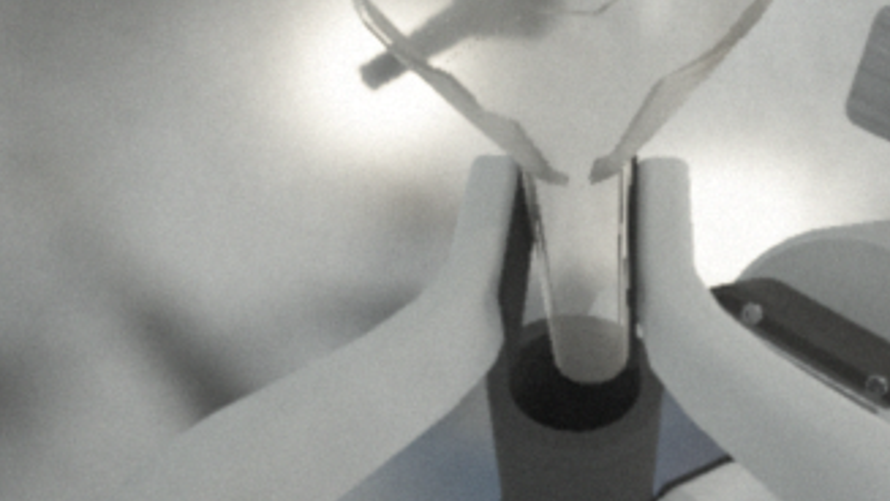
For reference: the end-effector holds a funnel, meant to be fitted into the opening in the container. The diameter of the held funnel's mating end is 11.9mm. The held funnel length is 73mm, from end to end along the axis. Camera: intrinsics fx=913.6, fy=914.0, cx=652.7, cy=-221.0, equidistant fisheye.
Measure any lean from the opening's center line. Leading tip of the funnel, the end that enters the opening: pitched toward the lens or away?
Away
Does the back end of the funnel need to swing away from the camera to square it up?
Yes
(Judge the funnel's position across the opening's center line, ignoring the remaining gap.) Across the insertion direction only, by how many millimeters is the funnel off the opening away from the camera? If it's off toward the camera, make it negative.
+2.8 mm
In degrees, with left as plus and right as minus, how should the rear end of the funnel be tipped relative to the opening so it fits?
-3°
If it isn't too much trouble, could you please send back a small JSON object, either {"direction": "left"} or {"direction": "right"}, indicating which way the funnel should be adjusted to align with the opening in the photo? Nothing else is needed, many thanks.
{"direction": "left"}
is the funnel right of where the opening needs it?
yes
